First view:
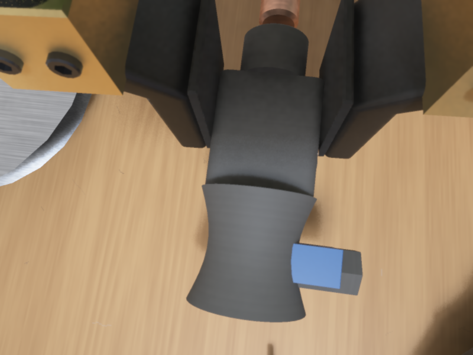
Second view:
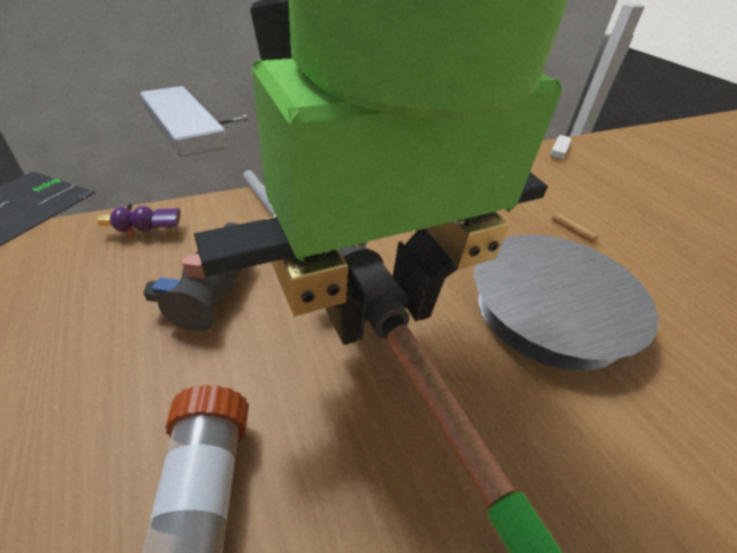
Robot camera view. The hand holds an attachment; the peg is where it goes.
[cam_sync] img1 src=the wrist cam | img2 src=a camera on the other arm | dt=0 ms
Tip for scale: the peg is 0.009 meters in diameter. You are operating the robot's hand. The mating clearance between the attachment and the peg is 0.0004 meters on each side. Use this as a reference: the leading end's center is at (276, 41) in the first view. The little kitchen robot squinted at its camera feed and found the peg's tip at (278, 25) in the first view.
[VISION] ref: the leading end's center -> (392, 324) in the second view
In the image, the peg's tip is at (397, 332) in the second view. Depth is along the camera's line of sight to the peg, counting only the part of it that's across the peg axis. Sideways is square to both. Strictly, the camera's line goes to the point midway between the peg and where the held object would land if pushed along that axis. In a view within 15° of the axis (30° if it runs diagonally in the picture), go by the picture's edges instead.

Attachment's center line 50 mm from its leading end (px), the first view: (249, 267)
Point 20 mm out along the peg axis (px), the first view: (270, 106)
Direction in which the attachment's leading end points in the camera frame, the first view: [0.12, -0.98, 0.13]
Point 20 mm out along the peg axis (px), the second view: (374, 296)
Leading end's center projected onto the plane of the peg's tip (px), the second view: (397, 332)
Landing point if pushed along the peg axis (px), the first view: (277, 25)

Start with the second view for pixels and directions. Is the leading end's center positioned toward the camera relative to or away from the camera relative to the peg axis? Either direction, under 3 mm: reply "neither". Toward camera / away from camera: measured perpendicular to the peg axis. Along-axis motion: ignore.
neither

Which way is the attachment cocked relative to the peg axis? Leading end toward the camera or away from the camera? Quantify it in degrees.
Toward, 5°

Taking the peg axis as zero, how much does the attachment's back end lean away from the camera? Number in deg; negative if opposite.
5
